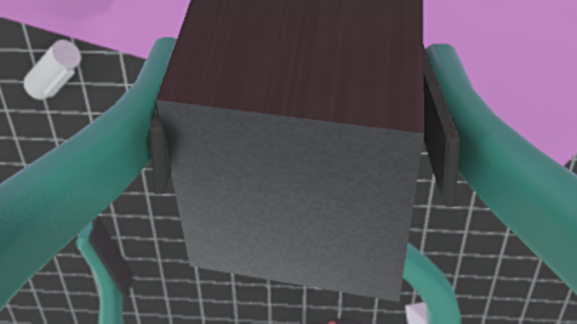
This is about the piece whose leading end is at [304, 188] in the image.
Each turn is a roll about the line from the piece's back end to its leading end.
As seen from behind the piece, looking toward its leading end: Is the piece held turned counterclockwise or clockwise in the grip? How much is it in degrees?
clockwise, 7 degrees
